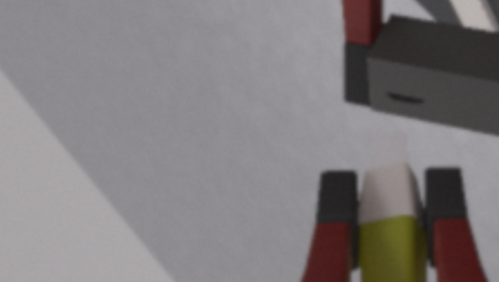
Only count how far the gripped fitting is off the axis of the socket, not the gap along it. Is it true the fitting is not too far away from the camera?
Yes
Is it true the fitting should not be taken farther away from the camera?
No
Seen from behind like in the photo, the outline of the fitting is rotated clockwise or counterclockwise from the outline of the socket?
counterclockwise
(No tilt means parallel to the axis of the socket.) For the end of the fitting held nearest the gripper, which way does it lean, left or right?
right
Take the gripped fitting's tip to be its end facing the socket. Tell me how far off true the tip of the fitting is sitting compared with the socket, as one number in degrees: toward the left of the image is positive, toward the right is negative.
20°
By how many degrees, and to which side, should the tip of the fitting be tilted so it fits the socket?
20° to the right
